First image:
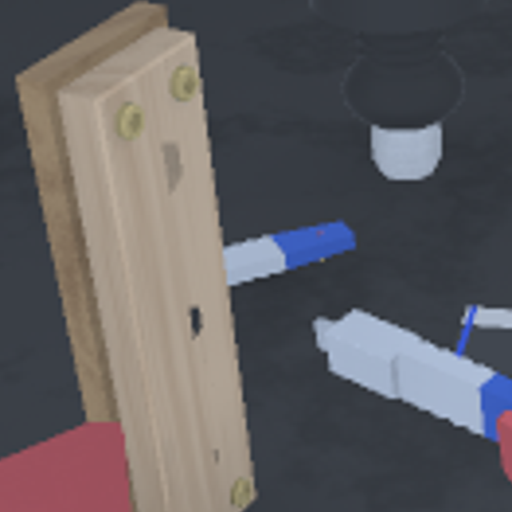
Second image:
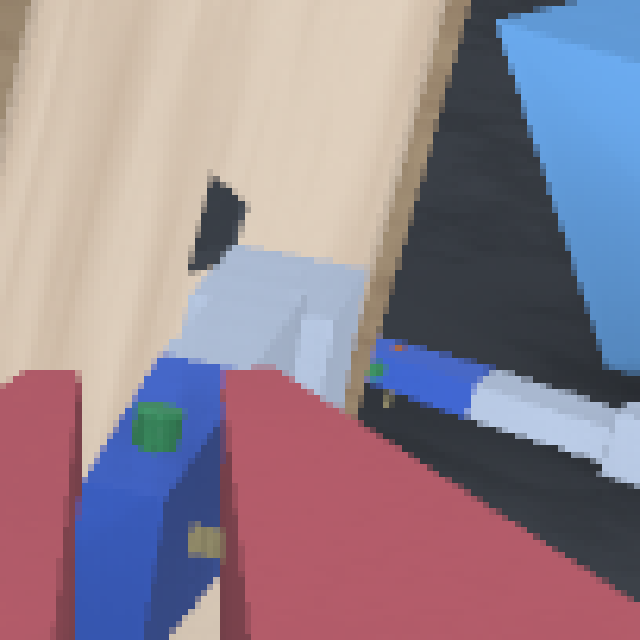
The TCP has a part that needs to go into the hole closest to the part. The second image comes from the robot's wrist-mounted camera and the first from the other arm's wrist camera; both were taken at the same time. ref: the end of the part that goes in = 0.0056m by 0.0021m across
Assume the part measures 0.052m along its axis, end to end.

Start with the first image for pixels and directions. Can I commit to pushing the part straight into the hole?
Not yet. Swing the part's rear end 7 deg up in the image and 9 deg away from the camera, pivoting on its tip. Roll it 5 deg clockwise, as seen from its rear end. Shift the part 4 mm down in the image and 2 mm towards the camera. Then slide it straight in.

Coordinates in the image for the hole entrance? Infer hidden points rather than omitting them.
(196, 319)

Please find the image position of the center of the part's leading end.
(320, 330)

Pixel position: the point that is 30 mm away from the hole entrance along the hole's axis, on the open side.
(355, 364)

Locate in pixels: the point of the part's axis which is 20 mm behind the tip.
(416, 372)

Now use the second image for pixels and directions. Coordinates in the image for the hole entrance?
(219, 228)

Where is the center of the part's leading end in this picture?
(302, 306)

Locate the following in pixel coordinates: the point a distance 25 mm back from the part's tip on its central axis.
(225, 414)

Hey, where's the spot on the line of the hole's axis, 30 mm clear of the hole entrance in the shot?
(233, 364)

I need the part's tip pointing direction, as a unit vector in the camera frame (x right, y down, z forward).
[0.23, -0.27, 0.93]

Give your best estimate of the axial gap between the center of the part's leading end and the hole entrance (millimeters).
22

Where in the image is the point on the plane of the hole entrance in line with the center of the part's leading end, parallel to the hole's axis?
(284, 215)

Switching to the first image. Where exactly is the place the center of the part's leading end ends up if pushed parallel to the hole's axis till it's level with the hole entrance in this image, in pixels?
(207, 299)

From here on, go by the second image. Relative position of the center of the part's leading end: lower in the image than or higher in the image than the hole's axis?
Higher

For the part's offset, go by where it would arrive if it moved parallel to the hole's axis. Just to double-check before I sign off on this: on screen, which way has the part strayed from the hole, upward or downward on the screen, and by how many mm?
Upward, 1 mm
